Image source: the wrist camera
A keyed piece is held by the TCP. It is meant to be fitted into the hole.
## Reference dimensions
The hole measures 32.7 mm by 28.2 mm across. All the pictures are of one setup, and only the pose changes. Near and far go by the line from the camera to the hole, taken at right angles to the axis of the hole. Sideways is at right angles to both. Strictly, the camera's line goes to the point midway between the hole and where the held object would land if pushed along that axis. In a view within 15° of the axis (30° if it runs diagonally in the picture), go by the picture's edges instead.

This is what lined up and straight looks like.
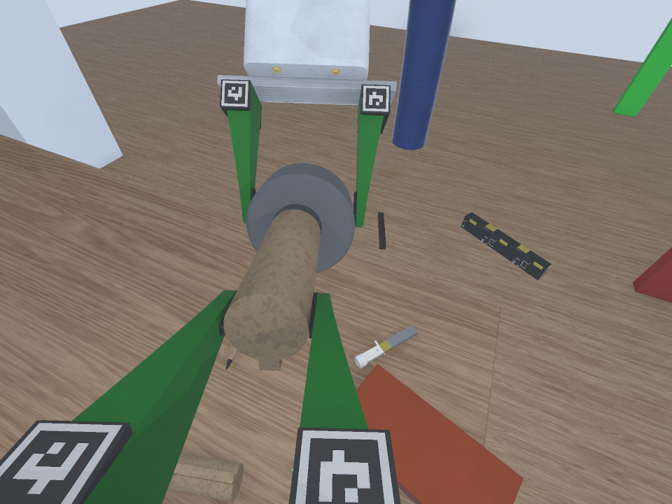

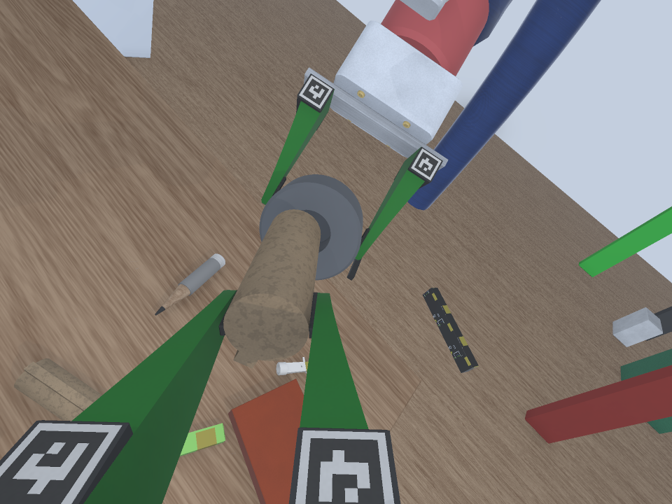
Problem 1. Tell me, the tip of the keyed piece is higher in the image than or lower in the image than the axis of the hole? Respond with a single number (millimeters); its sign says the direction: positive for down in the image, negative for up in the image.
-5.0

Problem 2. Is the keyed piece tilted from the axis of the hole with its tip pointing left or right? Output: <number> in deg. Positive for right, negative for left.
-5.8

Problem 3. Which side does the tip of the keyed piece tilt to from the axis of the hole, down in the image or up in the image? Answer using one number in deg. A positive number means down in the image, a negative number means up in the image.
-3.7

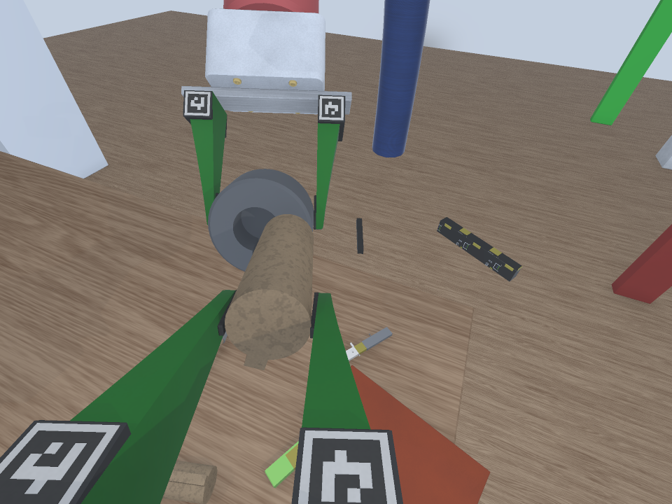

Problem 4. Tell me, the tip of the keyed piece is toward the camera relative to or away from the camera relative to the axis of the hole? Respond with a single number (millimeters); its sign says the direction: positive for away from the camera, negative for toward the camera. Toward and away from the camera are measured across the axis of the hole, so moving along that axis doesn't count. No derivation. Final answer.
-10.0

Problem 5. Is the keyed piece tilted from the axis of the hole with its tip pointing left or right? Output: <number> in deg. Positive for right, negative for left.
-1.0

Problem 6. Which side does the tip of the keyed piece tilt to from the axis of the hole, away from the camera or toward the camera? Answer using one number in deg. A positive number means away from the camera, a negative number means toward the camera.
2.0
